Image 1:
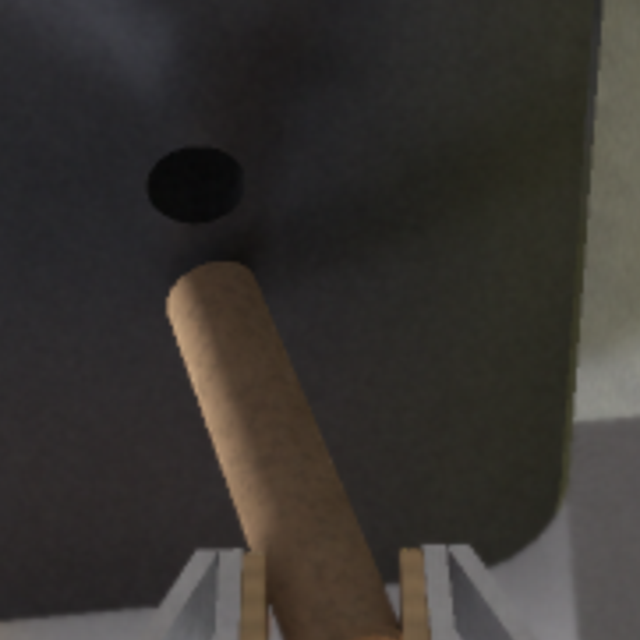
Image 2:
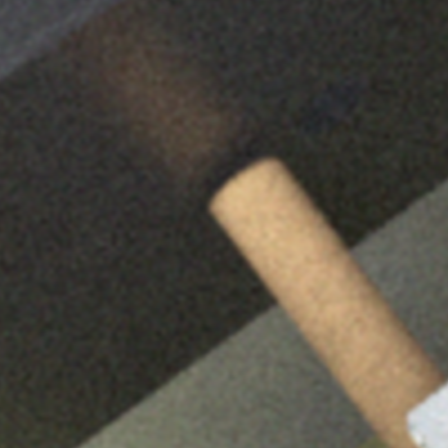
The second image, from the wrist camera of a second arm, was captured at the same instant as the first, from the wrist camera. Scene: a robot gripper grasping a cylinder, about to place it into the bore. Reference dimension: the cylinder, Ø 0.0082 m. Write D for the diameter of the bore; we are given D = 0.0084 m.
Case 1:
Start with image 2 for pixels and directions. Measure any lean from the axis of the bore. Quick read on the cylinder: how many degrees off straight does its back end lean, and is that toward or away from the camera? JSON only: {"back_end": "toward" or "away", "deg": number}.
{"back_end": "away", "deg": 12}
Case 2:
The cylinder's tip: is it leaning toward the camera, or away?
toward
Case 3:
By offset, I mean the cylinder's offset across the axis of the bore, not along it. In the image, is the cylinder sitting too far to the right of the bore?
No
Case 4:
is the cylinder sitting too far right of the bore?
no
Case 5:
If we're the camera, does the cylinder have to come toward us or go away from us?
away from us
